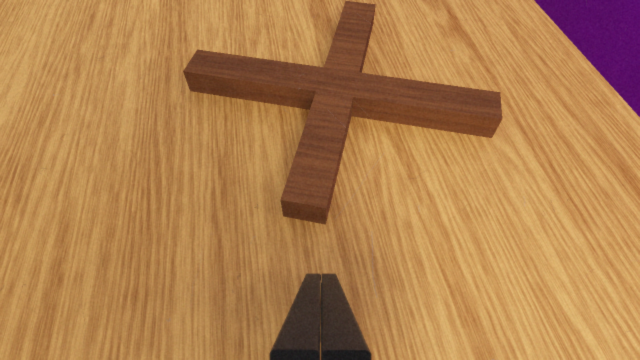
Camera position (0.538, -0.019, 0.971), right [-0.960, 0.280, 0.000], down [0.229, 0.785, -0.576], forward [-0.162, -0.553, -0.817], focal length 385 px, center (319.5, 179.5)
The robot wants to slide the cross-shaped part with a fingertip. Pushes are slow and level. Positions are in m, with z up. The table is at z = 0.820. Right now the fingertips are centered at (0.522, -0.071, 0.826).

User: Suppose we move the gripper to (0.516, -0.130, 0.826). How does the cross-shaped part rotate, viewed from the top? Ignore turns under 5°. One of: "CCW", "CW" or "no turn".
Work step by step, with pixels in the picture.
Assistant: The push goes from (321, 280) to (298, 161).
In the picture, it goes mostly up.
The center of mass is at (337, 91).
The push's line passes left of the center of mass.
Pushing up, left of the center of mass, turns it clockwise.
Answer: CW
